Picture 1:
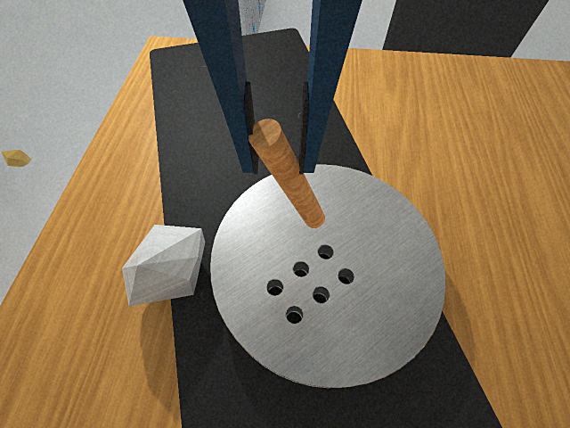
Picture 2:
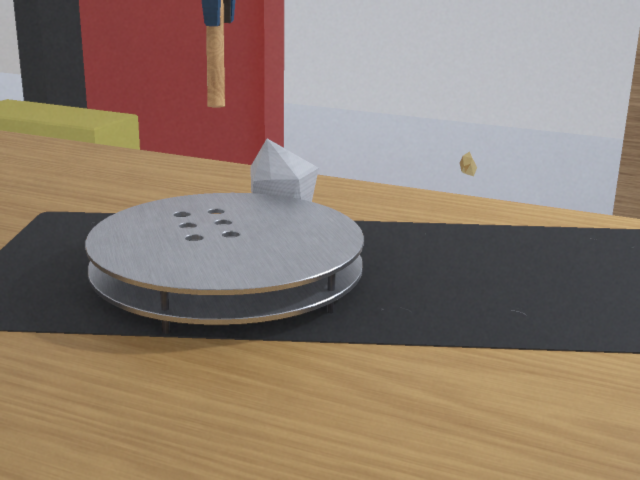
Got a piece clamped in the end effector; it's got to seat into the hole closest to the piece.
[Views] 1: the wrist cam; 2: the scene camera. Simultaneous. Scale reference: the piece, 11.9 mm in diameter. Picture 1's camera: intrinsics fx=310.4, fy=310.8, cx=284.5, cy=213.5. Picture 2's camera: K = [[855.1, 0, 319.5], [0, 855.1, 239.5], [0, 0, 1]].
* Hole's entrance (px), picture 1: x=301, y=268
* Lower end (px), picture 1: x=314, y=218
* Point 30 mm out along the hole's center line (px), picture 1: x=303, y=254
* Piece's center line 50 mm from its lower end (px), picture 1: x=290, y=176
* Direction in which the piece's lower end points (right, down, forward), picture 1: [0.30, 0.37, 0.88]
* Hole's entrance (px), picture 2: x=223, y=222
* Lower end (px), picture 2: x=216, y=106
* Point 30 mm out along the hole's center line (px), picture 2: x=222, y=182
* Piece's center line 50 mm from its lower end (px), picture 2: x=215, y=33
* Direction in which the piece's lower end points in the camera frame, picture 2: [0.01, 1.00, 0.04]
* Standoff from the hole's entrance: 86.0 mm
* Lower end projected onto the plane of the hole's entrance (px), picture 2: x=219, y=223
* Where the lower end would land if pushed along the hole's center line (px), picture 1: x=306, y=270
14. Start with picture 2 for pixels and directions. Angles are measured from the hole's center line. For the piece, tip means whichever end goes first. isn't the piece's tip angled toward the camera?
yes
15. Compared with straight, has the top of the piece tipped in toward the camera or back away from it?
It has tipped 19 degrees back away from the camera.
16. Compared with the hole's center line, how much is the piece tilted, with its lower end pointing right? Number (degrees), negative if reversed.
0
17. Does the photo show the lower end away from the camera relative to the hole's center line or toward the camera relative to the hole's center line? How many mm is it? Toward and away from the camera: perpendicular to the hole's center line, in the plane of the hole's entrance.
Toward, 2.9 mm
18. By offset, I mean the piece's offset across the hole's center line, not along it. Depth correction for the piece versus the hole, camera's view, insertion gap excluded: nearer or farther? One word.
farther
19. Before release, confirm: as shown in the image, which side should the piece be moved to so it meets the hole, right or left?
Right
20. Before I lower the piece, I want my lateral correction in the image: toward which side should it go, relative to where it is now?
The right.
